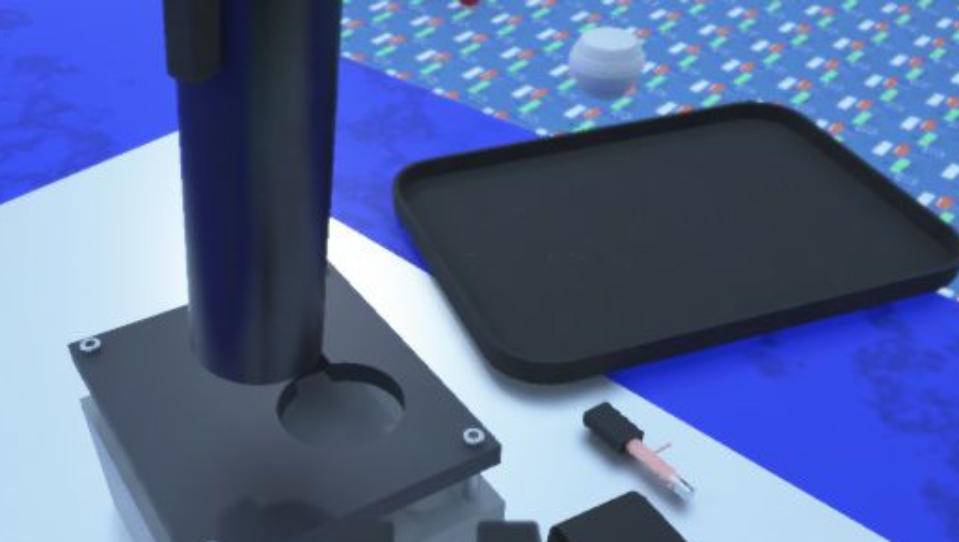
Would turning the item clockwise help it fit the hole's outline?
Yes.
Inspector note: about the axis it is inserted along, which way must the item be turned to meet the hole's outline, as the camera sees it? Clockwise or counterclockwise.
clockwise
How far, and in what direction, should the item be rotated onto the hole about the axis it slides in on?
2 degrees clockwise
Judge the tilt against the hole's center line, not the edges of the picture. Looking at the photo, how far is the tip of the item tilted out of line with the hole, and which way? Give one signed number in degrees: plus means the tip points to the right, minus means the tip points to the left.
-7°
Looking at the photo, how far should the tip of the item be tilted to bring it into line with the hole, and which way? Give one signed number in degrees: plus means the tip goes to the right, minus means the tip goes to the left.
7°
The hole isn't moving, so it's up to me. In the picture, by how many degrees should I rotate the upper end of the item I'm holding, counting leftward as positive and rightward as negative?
7°
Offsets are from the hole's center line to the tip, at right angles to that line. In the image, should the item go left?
No
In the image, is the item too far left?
Yes
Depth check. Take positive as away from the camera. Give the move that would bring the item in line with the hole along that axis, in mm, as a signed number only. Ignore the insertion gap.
+4.6
